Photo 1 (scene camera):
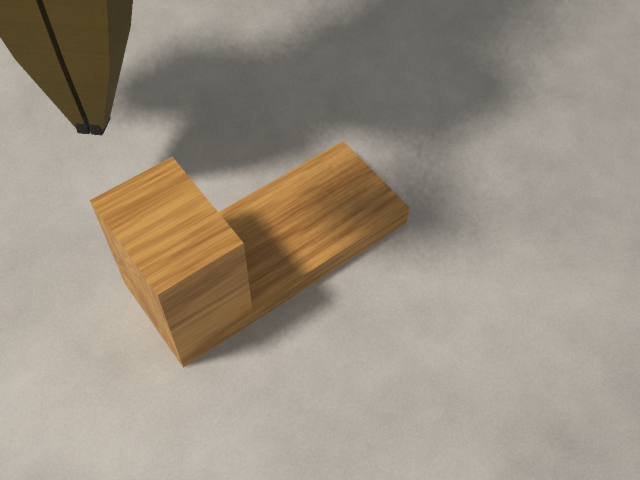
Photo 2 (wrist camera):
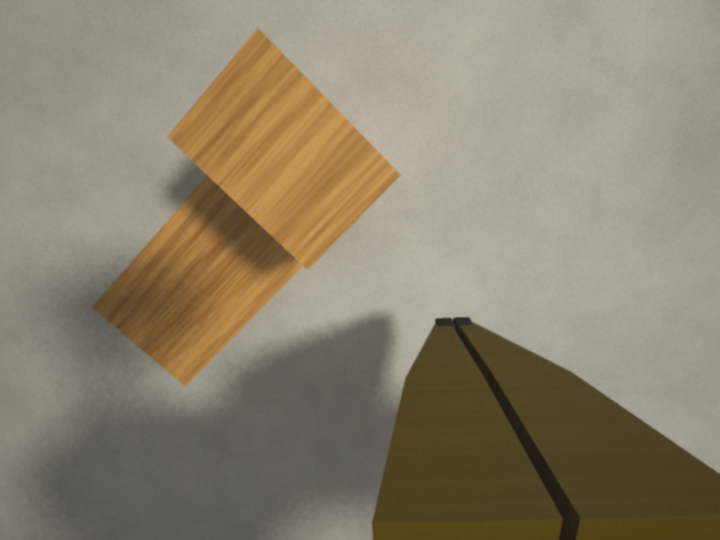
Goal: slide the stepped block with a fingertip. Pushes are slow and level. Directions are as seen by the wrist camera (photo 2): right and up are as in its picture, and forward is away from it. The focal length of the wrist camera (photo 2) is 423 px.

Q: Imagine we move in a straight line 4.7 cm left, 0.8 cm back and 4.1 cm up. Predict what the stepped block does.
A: It slides, and turns counterclockwise by about 20° (seen from above).
